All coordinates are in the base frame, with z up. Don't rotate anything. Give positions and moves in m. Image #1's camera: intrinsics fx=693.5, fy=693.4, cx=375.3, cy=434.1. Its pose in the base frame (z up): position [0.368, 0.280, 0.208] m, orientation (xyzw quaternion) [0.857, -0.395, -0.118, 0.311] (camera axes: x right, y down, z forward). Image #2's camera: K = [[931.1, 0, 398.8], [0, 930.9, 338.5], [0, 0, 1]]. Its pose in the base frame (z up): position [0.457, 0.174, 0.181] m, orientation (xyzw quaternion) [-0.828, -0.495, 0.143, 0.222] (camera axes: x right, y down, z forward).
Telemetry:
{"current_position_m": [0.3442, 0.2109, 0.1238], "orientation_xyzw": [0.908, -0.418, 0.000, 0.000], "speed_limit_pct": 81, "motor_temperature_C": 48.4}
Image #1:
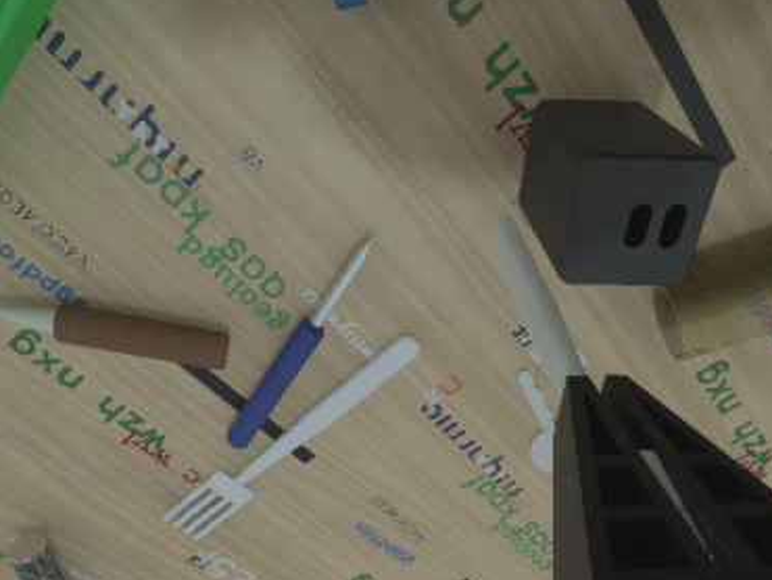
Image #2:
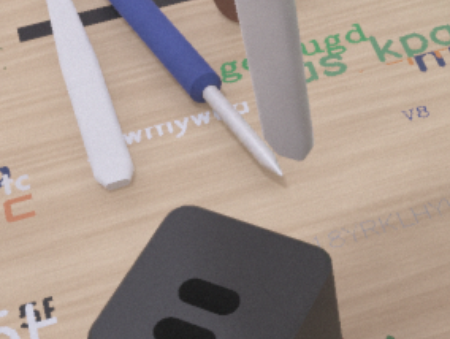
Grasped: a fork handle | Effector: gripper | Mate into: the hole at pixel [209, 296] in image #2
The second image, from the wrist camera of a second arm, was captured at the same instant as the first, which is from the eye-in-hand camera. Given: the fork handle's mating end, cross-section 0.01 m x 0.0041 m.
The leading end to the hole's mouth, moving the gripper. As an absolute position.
[0.3663, 0.1856, 0.1237]
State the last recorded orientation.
[0.908, -0.418, 0.000, 0.000]
